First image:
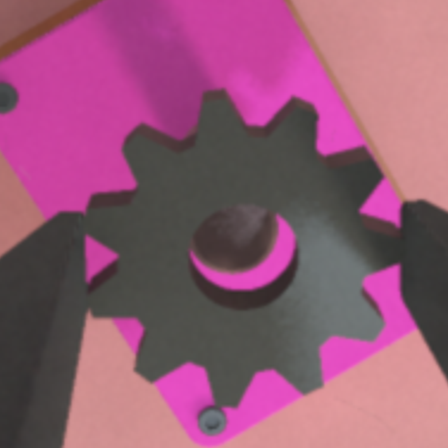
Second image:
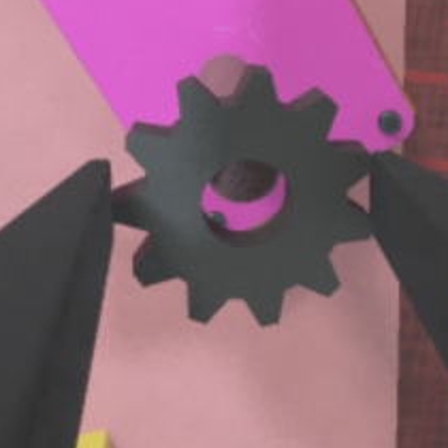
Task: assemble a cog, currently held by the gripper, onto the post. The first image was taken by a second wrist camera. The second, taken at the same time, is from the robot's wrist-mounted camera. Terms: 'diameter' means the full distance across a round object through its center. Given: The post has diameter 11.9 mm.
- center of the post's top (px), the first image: x=232, y=231
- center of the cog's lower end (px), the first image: x=242, y=239
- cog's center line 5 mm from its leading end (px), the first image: x=243, y=251
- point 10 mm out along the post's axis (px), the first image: x=237, y=250
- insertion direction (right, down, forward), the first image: [-0.12, -0.18, 0.98]
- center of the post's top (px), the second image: x=244, y=169
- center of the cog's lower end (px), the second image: x=242, y=189
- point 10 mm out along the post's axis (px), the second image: x=248, y=191
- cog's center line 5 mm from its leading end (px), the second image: x=245, y=199
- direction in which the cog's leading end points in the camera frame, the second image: [-0.15, -0.22, 0.96]
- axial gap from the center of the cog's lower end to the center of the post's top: 7.3 mm
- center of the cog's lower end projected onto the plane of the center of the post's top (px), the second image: x=239, y=173
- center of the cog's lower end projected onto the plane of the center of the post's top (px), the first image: x=238, y=226
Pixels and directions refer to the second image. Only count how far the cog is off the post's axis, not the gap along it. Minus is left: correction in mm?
0.8 mm
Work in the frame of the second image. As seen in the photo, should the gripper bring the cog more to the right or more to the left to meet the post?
It should bring it more to the right.
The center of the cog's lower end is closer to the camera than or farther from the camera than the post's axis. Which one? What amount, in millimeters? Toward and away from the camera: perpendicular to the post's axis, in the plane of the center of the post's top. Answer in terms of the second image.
0.5 mm farther
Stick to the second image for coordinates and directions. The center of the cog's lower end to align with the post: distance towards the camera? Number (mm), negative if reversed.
0.5
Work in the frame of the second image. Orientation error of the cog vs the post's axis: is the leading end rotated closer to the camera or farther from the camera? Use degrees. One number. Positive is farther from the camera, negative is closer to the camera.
2
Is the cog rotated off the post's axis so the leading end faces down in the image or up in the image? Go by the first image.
up
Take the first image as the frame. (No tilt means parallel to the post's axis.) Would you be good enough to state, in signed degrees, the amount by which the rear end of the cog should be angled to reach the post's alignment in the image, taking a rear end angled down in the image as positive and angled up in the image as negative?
-3°
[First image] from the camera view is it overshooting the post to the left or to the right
to the right
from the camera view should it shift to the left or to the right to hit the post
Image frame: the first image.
to the left
